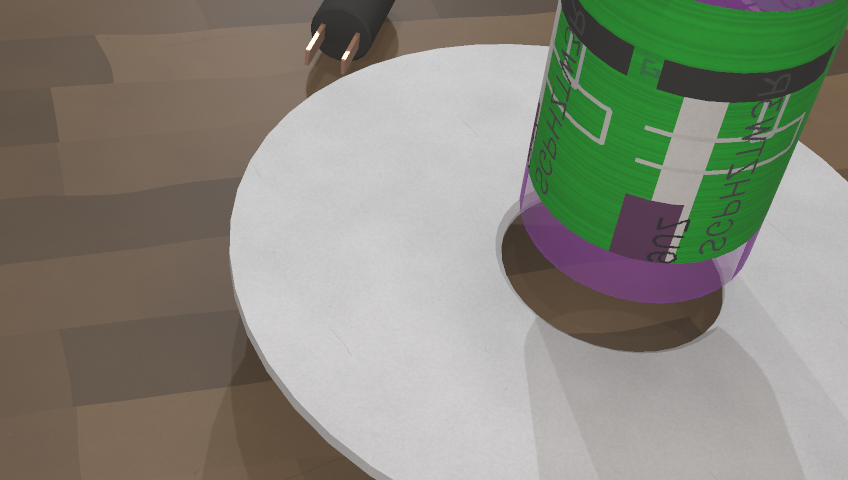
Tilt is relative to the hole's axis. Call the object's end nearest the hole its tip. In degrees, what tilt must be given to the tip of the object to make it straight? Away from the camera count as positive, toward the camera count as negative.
-4.5°

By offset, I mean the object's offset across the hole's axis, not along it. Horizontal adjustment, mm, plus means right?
-1 mm

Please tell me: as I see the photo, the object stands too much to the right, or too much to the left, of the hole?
Too much to the right

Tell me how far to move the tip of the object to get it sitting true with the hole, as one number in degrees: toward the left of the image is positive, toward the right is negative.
1.6°

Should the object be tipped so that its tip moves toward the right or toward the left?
Its tip should move toward the left.
